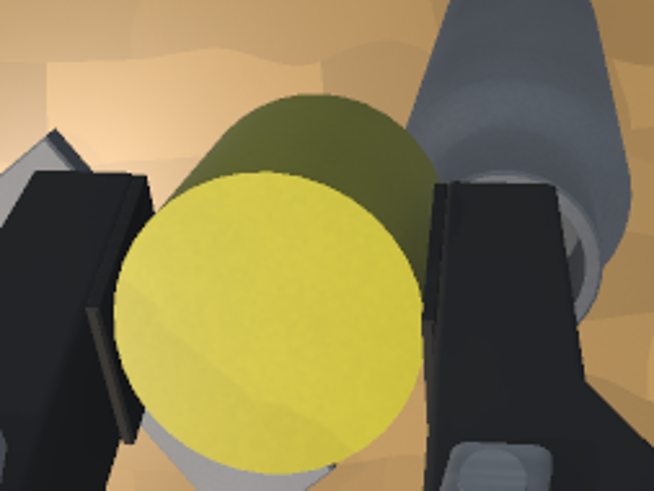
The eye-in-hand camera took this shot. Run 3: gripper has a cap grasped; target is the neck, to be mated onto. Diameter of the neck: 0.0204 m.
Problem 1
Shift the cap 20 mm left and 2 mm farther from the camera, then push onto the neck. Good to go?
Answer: No. That move goes the wrong way. Move the cap 20 mm right and 2 mm farther from the camera. Then guide it straight on.
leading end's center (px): (319, 217)
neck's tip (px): (506, 264)
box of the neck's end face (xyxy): [414, 175, 599, 351]
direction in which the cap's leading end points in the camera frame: [0.09, -0.12, 0.99]
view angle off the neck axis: 23 deg
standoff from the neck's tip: 4 mm
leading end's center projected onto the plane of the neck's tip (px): (326, 202)
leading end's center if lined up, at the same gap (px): (505, 280)
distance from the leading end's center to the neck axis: 20 mm
